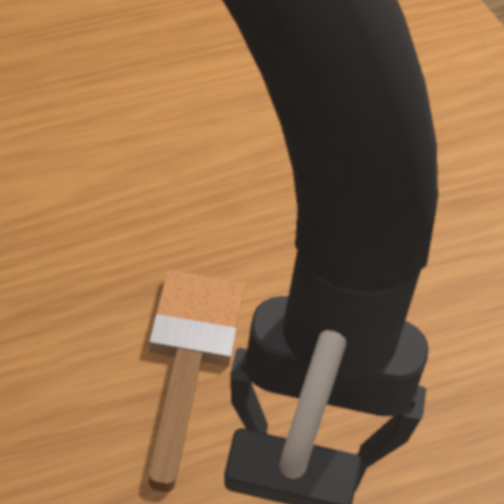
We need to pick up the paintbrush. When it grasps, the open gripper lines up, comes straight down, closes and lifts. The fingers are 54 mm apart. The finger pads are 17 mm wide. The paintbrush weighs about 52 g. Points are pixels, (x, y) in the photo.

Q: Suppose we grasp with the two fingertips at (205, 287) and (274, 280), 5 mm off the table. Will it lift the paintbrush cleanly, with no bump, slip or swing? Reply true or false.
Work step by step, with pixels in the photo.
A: Way in: a finger hits the paintbrush at (204, 276).
Answer: false
